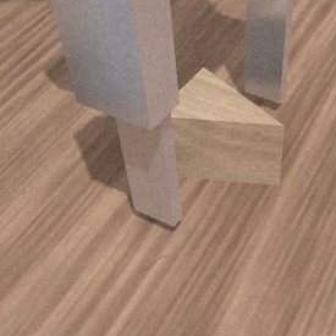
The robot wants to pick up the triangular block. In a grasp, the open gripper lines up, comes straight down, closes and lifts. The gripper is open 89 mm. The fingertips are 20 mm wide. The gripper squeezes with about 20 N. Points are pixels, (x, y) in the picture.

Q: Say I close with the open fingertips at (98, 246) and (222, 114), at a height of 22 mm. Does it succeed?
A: No
